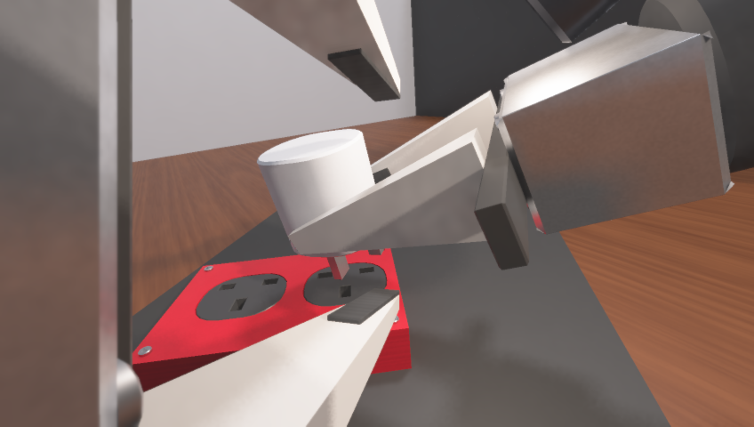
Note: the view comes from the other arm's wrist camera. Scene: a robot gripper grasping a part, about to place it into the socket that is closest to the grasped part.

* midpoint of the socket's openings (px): [345, 282]
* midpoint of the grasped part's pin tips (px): [349, 264]
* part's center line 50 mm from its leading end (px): [317, 167]
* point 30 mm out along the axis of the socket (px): [337, 227]
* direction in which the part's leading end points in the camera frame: [0.21, 0.87, 0.45]
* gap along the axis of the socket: 11.4 mm
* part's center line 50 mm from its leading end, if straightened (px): [334, 162]
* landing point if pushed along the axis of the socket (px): [351, 284]
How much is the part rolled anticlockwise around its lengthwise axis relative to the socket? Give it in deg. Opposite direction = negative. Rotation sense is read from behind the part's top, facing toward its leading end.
-25
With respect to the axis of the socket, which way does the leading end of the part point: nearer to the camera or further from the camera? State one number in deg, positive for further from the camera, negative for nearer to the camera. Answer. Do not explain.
3
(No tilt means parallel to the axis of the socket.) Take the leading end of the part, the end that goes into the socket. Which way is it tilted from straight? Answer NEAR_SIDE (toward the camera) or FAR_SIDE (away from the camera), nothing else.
FAR_SIDE
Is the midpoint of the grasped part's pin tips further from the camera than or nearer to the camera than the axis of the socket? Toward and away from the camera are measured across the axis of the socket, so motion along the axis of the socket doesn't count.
nearer
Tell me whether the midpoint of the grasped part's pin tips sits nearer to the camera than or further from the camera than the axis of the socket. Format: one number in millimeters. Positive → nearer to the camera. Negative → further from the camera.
3.1
